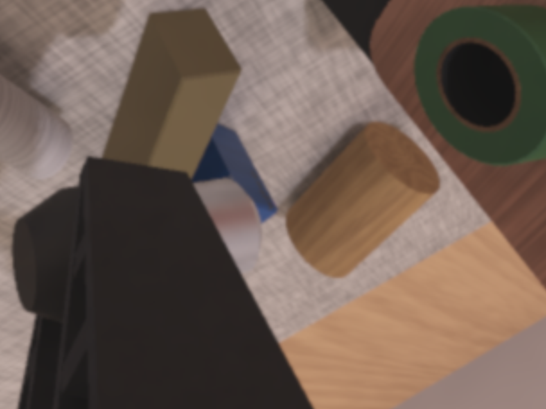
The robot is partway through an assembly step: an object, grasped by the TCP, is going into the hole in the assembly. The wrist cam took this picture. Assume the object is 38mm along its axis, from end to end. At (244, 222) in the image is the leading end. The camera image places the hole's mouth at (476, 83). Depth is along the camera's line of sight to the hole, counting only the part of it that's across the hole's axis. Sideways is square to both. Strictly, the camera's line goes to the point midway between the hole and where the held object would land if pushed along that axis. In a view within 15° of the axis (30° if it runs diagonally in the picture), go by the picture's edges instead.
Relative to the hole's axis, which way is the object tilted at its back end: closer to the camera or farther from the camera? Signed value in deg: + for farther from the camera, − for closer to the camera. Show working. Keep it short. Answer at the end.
If it were straight, the object would be seen about 57° from end-on
It's seen about 57° from end-on
Its back end leans 57 - 57 = 0°
Answer: 0

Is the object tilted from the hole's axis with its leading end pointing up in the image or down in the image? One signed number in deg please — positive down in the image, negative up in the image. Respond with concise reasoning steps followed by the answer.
Leading end at (244, 222)
30 mm back along its center line: (75, 253)
If it were straight, that would be at (75, 254)
The difference has a component of 1.1 px up in the image
At about 7.61 px/mm, that's 1.1 / 7.61 = 0.1 mm
Its back end leans asin(0.1 / 30) = 0° that way
Answer: 0

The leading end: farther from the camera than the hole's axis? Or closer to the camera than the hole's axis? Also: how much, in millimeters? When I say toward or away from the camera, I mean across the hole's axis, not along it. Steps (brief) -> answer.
Leading end at (244, 222), hole at (476, 83)
Gap along the axis ≈ 43.4 mm
Pushed straight in, it lands at (430, 186)
Its miss has a component of 76.5 px farther from the camera
Scale that way ≈ 4.41 px/mm
Offset = 76.5 / 4.41 = 17.3 mm
Answer: 17.3 mm farther

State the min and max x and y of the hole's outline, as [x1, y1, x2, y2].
[440, 42, 516, 127]
